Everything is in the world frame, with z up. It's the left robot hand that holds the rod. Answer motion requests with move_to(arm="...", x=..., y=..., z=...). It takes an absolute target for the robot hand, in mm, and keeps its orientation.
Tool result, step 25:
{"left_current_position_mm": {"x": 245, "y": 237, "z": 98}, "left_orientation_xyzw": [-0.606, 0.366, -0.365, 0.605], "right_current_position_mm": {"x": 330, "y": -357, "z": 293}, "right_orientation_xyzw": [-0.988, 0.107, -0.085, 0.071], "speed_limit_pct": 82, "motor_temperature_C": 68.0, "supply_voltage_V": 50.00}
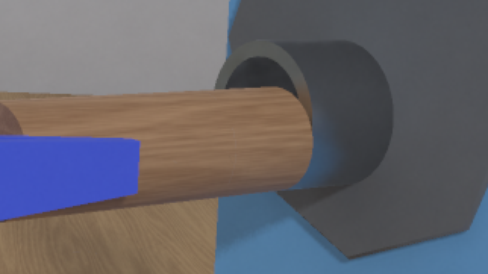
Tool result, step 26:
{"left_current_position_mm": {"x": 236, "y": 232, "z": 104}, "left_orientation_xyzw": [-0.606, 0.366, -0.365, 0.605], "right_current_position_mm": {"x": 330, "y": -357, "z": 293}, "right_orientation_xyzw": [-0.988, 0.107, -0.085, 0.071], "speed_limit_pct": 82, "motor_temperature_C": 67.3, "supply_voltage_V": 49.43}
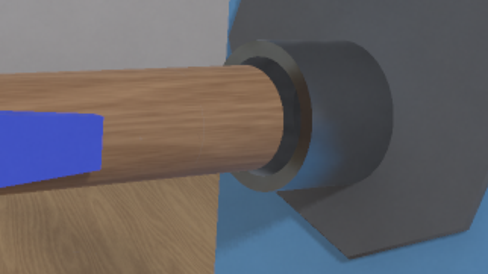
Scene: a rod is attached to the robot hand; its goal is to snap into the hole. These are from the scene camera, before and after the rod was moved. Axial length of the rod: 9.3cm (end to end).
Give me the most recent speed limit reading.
82%

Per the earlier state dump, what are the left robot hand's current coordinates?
{"x": 236, "y": 232, "z": 104}
